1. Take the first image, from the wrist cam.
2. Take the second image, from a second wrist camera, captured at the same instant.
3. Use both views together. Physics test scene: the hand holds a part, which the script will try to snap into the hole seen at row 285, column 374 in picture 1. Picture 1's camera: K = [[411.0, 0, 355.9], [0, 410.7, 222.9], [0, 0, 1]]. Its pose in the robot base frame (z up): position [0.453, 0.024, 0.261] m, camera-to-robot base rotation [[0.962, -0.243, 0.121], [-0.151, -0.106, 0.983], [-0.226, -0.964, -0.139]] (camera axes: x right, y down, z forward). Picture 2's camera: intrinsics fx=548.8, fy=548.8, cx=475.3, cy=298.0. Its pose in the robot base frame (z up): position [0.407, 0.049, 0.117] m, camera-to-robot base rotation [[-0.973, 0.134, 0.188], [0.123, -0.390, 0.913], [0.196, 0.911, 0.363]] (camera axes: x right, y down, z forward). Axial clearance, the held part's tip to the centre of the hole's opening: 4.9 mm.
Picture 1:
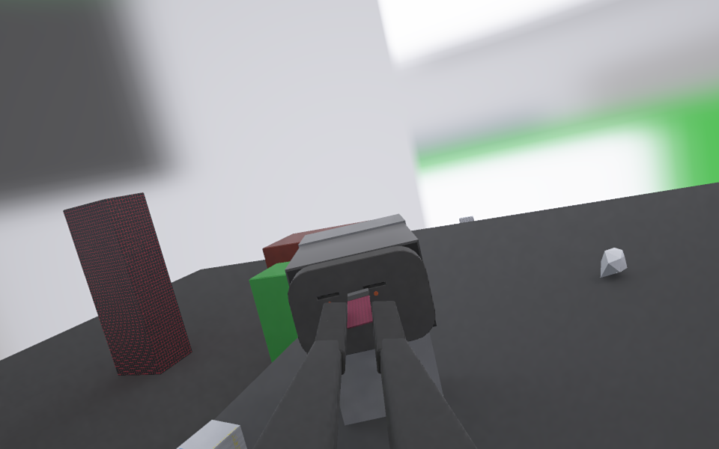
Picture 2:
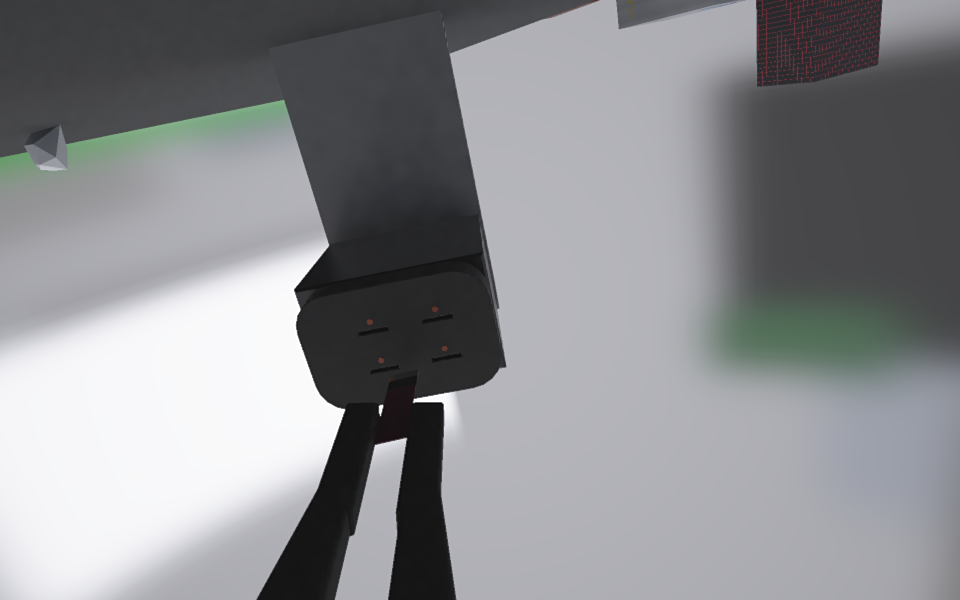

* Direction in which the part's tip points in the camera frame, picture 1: [-0.02, -0.15, 0.99]
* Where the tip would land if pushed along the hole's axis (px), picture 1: (357, 288)

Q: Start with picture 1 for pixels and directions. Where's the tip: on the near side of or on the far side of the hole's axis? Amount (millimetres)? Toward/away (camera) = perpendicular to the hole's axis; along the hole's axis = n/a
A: Far side, 1 mm
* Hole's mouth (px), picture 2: (384, 369)

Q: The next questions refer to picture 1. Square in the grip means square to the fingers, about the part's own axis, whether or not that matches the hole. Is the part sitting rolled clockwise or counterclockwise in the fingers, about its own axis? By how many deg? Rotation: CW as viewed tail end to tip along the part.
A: Counterclockwise, 15°

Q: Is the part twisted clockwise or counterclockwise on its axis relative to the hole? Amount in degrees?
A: Counterclockwise, 3°
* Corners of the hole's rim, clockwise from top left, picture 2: (369, 370), (398, 365), (399, 368), (370, 373)
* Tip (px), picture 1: (358, 291)
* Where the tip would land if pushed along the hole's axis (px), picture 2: (406, 366)
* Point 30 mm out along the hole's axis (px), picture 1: (377, 307)
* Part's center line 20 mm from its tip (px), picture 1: (359, 306)
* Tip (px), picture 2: (405, 373)
